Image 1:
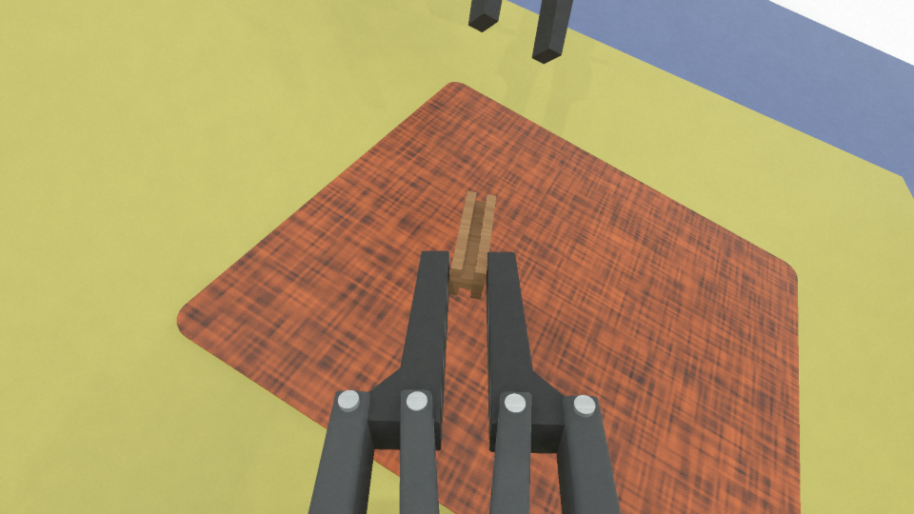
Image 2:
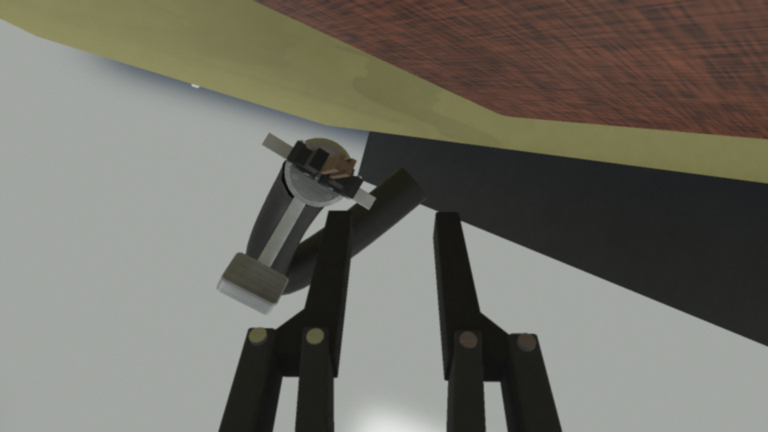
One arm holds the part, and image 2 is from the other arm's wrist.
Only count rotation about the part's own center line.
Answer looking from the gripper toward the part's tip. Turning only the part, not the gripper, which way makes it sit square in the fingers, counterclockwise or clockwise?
counterclockwise
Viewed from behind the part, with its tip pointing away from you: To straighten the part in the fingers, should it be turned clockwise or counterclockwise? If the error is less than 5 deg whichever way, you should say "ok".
counterclockwise
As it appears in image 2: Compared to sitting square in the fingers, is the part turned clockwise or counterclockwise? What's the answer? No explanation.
counterclockwise
